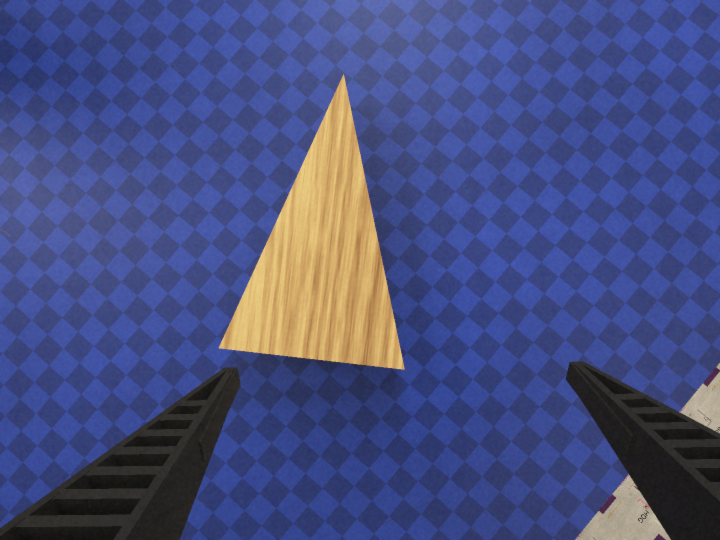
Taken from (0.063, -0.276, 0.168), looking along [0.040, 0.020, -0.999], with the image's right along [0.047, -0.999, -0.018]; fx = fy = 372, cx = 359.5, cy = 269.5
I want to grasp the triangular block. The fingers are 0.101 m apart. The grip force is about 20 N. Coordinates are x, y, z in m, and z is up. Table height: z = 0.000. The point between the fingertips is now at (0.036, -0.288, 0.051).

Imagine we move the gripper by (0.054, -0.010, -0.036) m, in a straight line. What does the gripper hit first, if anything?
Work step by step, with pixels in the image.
Path of the gripper's tip: (402, 373) to (424, 221)
Height above the table: 0.051 m to 0.015 m
After 0.048 m, a finger hits the triangular block at (281, 265).
Answer: The triangular block

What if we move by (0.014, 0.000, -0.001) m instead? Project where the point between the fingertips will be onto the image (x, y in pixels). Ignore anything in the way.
(403, 326)

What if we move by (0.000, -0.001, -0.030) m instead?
(398, 355)

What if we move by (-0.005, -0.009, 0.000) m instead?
(429, 391)

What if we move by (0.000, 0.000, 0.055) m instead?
(434, 453)

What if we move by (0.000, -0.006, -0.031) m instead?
(409, 356)

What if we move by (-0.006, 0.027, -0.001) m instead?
(312, 388)

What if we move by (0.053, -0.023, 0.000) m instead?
(482, 206)
